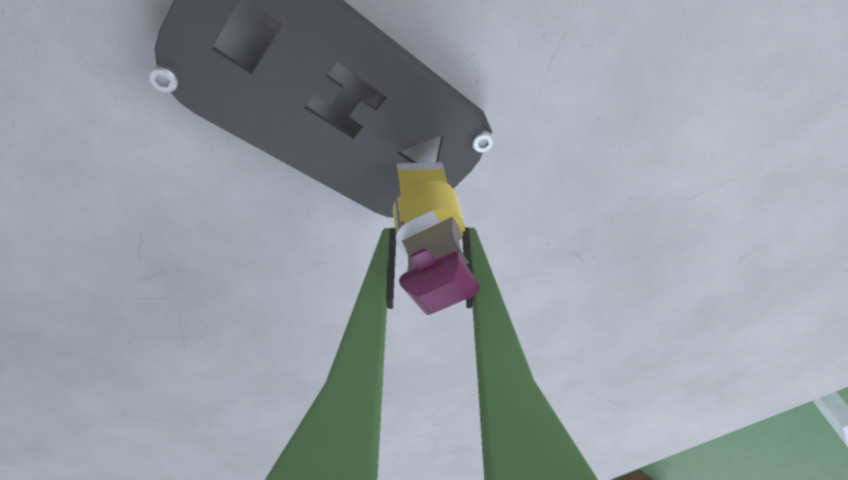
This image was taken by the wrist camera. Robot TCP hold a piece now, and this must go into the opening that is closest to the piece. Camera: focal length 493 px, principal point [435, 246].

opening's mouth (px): [424, 155]
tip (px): [419, 173]
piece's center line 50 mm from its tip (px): [441, 292]
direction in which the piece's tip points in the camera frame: [-0.13, -0.67, 0.73]
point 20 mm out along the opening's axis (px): [433, 193]
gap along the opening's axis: 4.9 mm
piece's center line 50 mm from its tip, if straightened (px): [442, 292]
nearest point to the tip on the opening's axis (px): [426, 164]
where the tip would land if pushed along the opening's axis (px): [417, 164]

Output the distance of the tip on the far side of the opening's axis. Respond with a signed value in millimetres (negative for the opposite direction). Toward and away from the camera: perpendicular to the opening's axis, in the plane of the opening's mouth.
2.7

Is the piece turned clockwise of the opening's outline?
Yes.
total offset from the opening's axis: 4.0 mm
